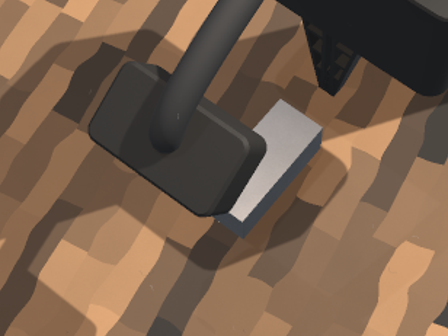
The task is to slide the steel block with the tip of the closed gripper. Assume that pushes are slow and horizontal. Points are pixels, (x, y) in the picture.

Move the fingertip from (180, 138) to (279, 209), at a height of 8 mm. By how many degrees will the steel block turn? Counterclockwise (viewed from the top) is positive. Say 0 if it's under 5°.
54
